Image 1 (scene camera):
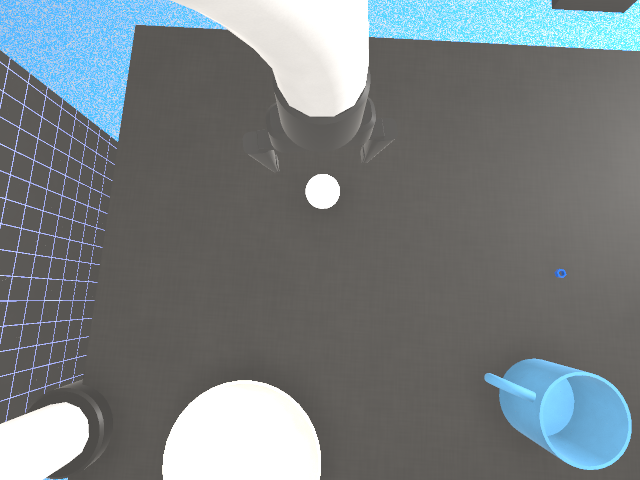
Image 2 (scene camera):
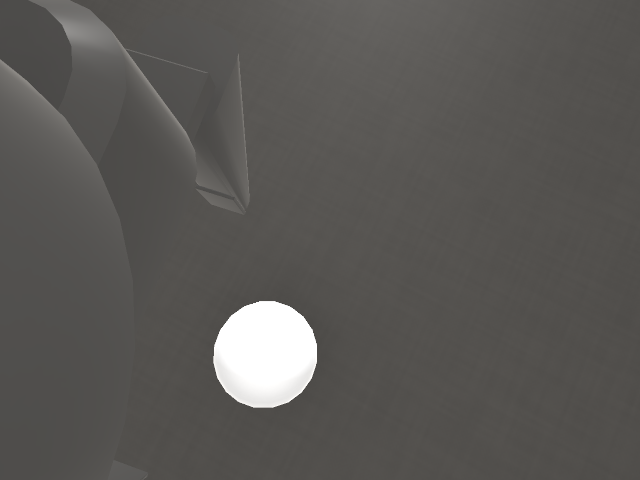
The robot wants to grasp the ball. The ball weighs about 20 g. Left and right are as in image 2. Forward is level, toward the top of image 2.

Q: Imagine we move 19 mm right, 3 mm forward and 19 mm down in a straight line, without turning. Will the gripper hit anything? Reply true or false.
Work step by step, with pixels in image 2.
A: Path of the gripper's tip: (181, 330) to (244, 321)
Height above the table: 37 mm to 19 mm
Nothing is in the way.
Answer: false
